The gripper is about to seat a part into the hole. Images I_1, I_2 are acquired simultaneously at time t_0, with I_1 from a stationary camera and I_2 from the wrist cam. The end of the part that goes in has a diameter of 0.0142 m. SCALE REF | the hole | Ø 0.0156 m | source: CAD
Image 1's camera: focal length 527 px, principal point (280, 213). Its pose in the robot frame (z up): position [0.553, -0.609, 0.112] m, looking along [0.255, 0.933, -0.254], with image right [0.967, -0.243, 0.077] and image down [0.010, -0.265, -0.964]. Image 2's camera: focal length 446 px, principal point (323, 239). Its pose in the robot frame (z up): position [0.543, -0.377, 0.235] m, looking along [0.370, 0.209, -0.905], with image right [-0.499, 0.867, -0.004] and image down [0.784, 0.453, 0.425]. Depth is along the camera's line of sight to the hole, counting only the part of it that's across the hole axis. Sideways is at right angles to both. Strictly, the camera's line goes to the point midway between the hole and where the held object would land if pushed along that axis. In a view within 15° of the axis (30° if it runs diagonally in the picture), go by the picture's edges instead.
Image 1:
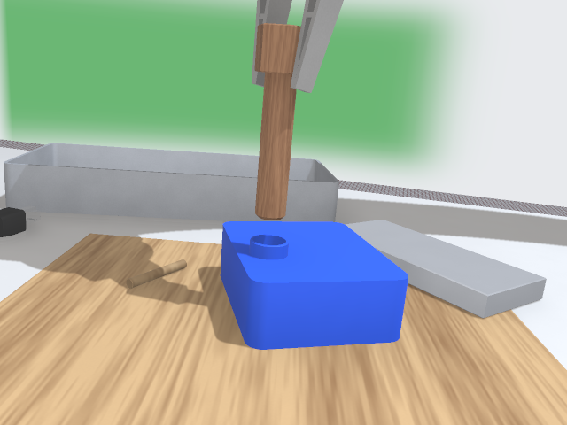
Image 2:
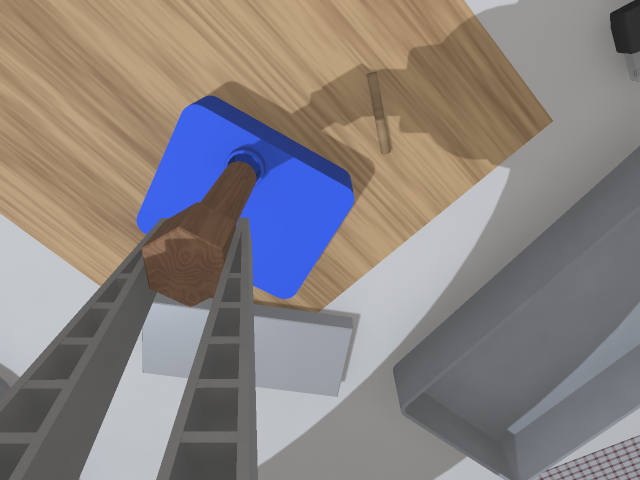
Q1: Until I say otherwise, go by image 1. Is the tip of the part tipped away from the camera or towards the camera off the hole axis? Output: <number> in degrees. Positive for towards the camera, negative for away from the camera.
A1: 0
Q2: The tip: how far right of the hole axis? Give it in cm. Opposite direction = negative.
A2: -0.06
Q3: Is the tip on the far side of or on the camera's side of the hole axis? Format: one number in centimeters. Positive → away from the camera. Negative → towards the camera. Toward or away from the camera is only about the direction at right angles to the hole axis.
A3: 0.01
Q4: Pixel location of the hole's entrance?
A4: (269, 240)
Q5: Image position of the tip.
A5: (270, 217)
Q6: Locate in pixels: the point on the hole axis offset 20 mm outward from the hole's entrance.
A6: (272, 198)
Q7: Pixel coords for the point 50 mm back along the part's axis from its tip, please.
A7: (278, 107)
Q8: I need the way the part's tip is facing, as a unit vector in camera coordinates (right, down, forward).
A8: [-0.08, 0.96, 0.26]
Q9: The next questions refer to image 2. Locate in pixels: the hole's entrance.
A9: (243, 170)
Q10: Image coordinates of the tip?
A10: (240, 176)
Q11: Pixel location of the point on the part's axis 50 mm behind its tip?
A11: (213, 220)
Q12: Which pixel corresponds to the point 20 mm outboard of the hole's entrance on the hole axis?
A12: (235, 183)
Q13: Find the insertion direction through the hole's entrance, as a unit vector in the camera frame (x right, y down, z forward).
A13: [0.00, -0.42, 0.91]
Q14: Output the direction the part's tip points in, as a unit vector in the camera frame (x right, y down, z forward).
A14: [0.01, -0.42, 0.91]
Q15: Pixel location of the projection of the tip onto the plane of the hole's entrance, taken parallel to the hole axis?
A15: (244, 169)
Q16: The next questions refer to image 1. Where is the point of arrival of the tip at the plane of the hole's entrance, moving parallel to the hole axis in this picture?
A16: (268, 239)
